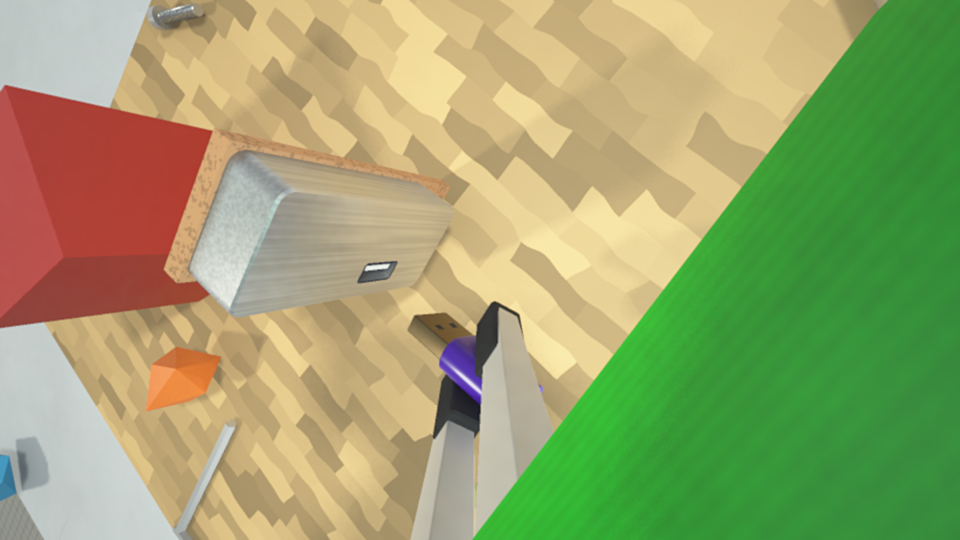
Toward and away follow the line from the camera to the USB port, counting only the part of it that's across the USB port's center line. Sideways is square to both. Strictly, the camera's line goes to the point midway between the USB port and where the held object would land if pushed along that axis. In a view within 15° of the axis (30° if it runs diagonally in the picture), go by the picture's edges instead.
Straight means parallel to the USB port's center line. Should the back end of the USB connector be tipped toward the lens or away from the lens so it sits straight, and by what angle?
Away from the lens, 11.3°

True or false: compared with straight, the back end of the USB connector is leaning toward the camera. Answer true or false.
true

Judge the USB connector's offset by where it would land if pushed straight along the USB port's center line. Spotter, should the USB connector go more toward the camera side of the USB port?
No

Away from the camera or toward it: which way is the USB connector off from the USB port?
toward

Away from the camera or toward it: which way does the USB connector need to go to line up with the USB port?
away

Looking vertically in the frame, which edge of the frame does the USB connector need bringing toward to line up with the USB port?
The top edge
